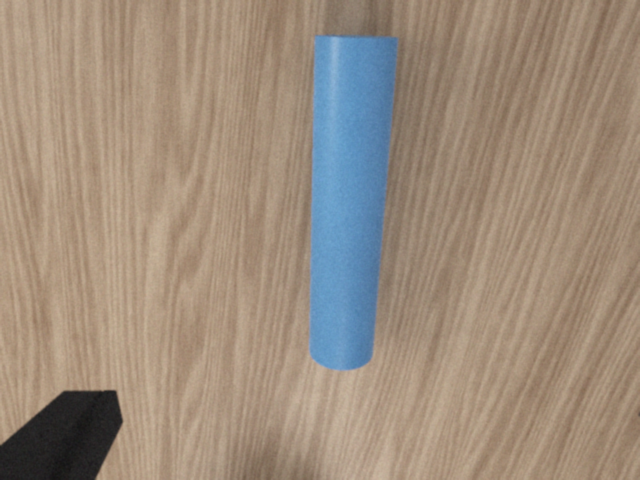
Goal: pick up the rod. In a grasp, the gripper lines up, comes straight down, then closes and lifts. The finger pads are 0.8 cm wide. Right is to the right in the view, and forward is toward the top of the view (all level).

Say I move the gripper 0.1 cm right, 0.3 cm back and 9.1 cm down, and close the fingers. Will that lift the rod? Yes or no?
No
